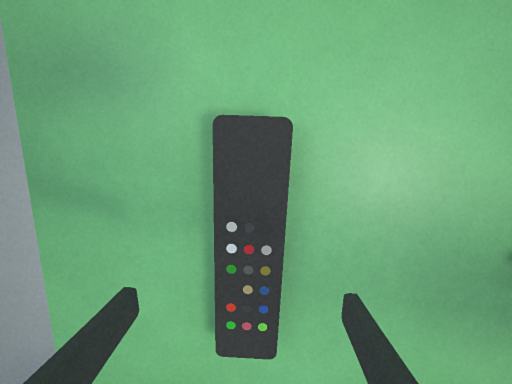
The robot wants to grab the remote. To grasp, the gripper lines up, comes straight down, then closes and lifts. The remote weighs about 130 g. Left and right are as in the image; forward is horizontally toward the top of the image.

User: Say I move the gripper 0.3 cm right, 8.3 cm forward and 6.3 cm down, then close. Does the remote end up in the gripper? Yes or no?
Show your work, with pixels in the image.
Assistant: Open fingertips: (179, 119) and (325, 120)
Their height above the table: 1.0 cm
Way in: clear.
The fingers overlap it by 0.9 cm from their tips.
Width at the pads: 4.7 cm
Once gripped, the pads press on it head-on.
Weight: about 130 g
Center of mass: (249, 247), 8.8 cm horizontally from the middle of where it's gripped
The pads can hold that.
Answer: Yes
